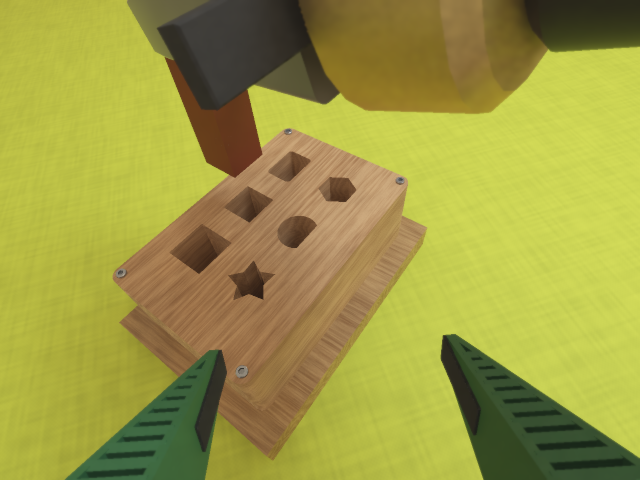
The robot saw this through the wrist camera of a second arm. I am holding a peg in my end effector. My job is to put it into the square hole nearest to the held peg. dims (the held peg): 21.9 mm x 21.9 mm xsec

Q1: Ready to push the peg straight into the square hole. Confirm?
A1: Yes. It's lined up and straight, so push it straight in.
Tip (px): (234, 158)
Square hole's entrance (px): (248, 203)
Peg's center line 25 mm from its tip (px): (222, 119)
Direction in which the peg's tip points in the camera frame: [0.05, 0.59, 0.80]
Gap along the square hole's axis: 36.9 mm
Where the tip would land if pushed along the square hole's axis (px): (248, 203)
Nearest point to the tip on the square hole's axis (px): (234, 158)
